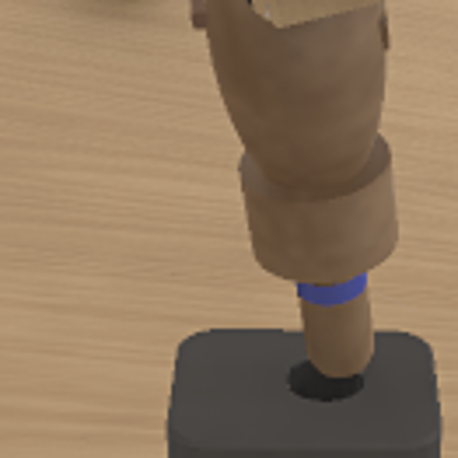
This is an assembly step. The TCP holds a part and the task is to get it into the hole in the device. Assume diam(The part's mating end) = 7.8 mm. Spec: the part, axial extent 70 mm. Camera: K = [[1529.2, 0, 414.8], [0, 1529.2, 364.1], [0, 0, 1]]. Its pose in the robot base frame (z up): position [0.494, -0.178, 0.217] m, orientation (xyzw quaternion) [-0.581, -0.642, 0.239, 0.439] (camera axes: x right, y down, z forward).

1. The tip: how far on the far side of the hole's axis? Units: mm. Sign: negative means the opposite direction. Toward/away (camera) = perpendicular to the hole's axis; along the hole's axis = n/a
-0.5
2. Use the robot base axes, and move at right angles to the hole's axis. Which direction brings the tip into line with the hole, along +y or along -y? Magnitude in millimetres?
-y, 1.9 mm
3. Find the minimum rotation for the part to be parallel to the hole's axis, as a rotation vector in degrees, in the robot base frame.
[-7, -7, -2]
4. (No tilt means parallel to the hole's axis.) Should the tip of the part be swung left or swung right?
It should be swung left.
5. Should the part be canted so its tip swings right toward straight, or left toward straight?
Left
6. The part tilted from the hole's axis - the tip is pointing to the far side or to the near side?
Far side
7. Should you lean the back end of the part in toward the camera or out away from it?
away
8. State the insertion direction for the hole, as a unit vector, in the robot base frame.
[0.00, 0.24, -0.97]
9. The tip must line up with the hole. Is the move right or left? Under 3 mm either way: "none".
none
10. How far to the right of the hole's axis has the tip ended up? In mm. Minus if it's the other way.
2.0
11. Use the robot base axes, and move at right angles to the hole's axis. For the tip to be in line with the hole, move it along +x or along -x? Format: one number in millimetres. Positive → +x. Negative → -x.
-0.6
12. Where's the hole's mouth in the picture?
(325, 378)
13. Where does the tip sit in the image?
(342, 360)
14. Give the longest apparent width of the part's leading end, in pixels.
52 px
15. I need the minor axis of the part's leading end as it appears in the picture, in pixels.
33 px
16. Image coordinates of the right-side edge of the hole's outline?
(363, 379)
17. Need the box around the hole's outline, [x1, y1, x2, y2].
[286, 358, 363, 399]
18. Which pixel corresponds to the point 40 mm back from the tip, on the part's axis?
(298, 46)
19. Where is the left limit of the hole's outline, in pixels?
(286, 378)
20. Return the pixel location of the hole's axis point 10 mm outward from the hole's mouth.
(326, 303)
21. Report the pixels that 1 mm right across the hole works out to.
8.7
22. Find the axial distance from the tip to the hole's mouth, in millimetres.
2.8 mm
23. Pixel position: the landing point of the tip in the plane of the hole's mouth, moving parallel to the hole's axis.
(342, 381)
